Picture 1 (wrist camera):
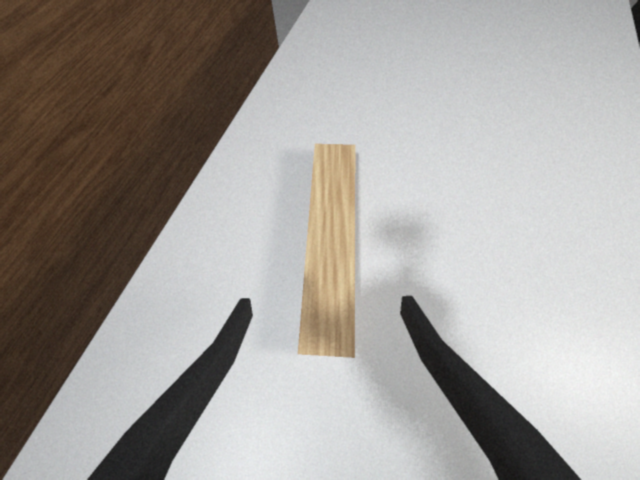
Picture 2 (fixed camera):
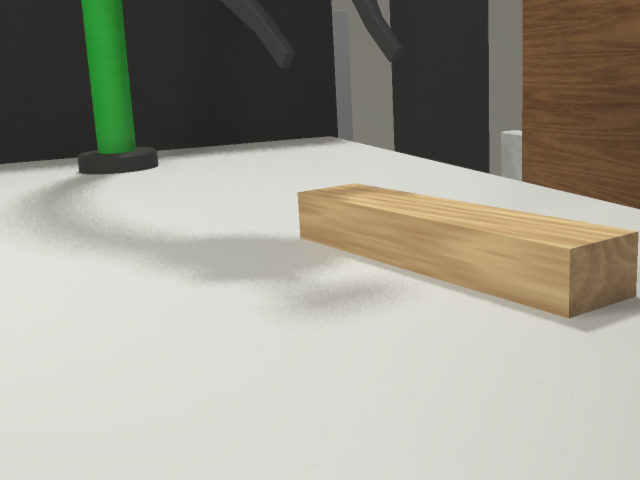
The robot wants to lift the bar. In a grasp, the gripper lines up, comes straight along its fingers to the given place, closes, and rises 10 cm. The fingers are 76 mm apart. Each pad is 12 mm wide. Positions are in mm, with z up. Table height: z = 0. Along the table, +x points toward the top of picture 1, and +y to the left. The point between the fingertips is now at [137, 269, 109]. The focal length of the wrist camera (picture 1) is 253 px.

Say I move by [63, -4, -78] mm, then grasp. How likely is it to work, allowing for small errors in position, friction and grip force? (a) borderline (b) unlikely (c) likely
a

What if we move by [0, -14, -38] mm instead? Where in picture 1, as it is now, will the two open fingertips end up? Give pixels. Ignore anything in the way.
[288, 316] and [406, 314]

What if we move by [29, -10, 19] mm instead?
[267, 240] and [423, 237]
